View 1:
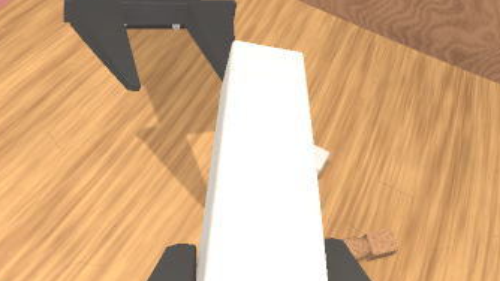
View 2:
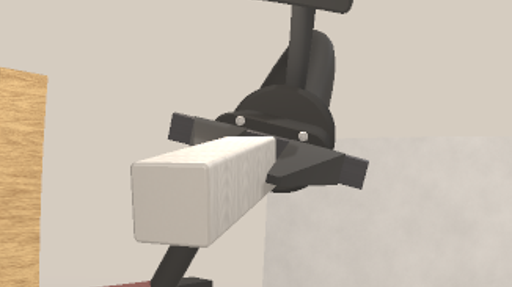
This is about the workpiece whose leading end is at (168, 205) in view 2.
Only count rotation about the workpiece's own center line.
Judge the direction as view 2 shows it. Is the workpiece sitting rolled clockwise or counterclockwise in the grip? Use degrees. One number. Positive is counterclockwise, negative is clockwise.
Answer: 14

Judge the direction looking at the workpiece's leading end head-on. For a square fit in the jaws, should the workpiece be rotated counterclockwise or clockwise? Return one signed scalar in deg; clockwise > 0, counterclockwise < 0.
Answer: 14

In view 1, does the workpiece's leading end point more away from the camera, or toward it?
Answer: away
